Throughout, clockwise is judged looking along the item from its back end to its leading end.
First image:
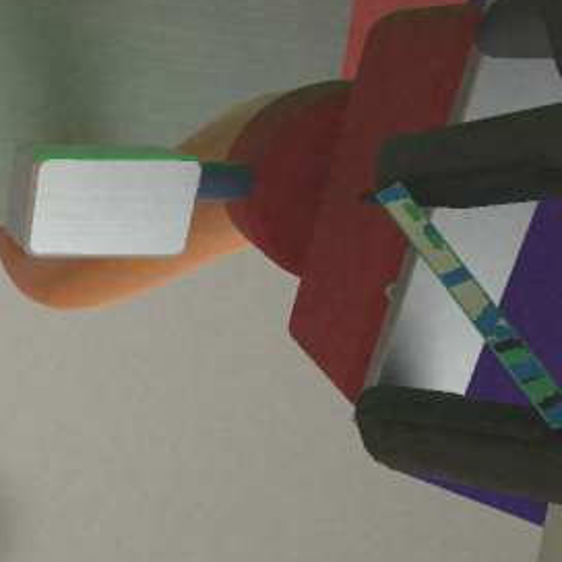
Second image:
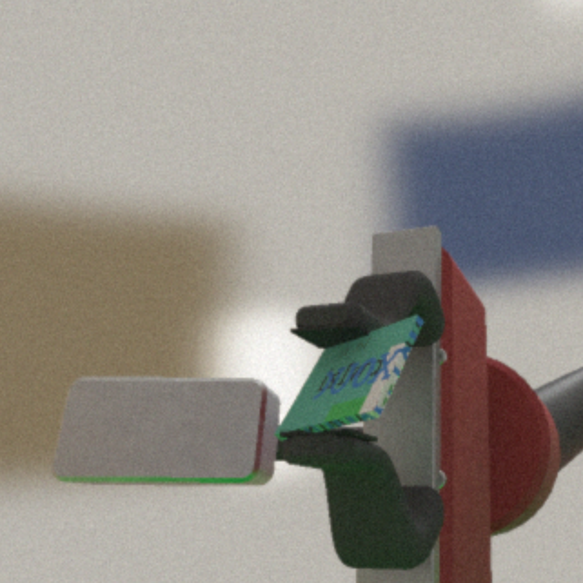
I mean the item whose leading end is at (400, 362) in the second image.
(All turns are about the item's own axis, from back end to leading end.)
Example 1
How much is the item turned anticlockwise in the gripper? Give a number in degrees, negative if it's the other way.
29
